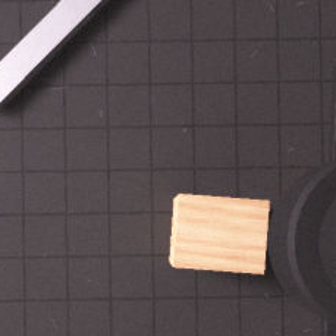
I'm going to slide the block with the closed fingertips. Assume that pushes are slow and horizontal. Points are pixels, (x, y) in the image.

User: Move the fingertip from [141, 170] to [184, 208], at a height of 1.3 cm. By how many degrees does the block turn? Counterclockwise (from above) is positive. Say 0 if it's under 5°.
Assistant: 0
